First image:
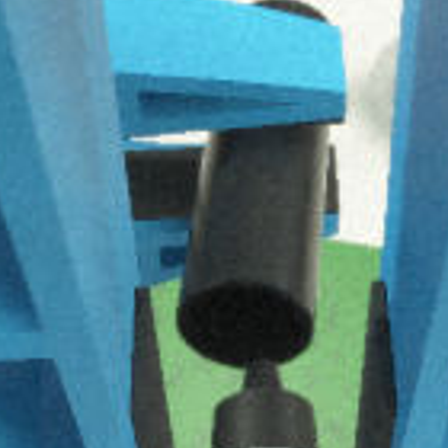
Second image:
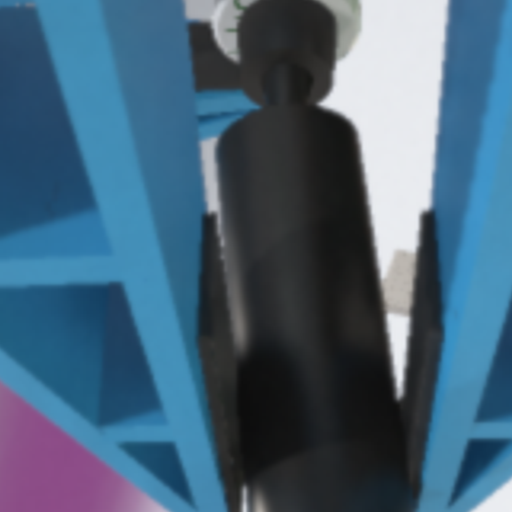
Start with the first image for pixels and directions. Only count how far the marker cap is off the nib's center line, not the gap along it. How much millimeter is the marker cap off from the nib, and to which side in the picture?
1.9 mm to the left

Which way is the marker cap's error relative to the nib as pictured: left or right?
Left

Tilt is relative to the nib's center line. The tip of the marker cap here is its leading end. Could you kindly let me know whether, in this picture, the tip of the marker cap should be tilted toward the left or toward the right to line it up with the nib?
The tip should be tilted toward the right.

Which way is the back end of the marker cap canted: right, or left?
It's canted right.

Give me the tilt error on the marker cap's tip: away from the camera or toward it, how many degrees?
Toward the camera, 6°

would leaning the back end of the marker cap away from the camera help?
no
